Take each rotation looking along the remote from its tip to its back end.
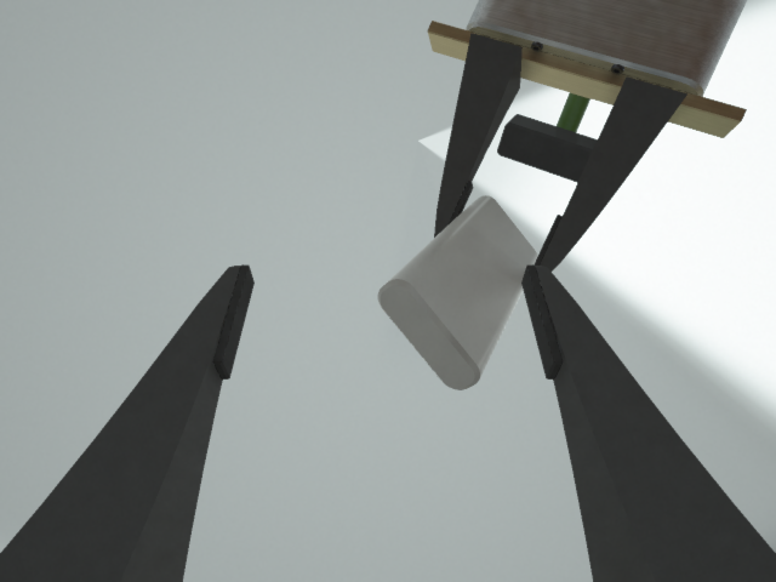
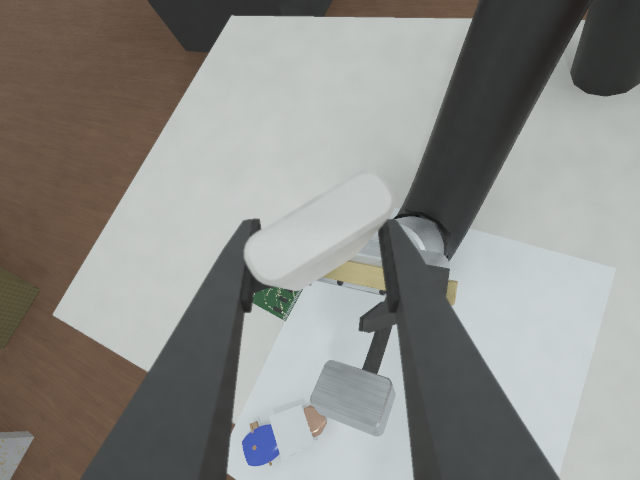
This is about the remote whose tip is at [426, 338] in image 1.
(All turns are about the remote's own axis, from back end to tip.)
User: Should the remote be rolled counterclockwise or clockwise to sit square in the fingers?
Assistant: Counterclockwise

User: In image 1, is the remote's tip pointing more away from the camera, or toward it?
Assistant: Toward
